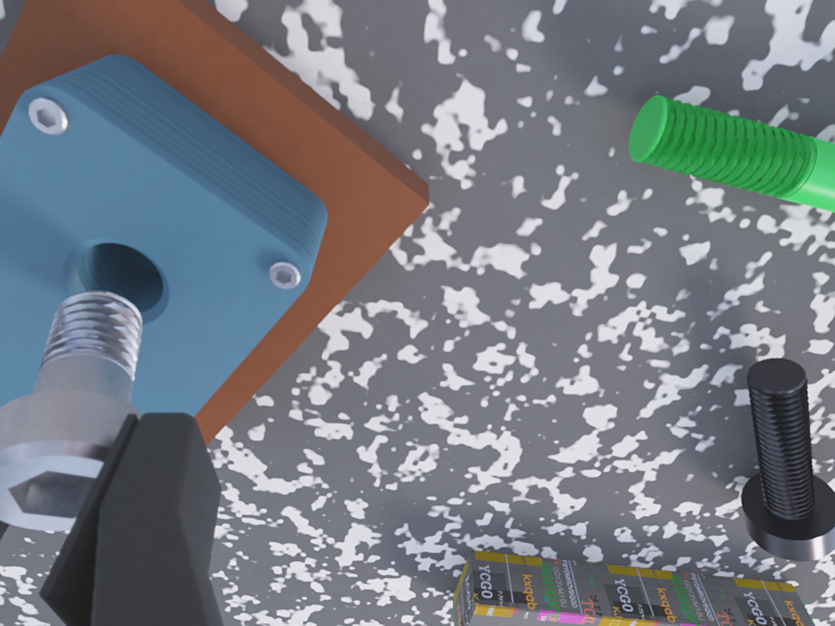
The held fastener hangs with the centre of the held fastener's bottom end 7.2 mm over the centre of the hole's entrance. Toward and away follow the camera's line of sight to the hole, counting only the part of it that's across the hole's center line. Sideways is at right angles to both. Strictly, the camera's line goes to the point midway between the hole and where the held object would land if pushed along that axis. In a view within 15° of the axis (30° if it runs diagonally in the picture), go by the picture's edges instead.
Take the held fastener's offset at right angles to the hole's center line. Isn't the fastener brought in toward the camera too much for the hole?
No

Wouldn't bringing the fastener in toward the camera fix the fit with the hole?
Yes

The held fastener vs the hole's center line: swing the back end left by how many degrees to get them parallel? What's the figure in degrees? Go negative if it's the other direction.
17

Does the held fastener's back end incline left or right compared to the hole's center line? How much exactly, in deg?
Right, 17 degrees
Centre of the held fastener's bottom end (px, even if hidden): [101, 317]
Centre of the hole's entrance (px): [117, 284]
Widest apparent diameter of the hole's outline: 91 px
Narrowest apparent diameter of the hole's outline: 65 px
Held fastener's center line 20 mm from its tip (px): [84, 392]
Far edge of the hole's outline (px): [96, 309]
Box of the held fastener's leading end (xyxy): [60, 290, 140, 342]
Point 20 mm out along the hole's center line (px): [71, 339]
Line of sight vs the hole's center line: 40 degrees
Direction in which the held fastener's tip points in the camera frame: [-0.23, -0.68, 0.70]
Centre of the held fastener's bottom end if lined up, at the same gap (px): [102, 302]
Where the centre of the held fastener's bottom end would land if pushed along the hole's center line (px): [116, 299]
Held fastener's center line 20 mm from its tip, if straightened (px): [50, 380]
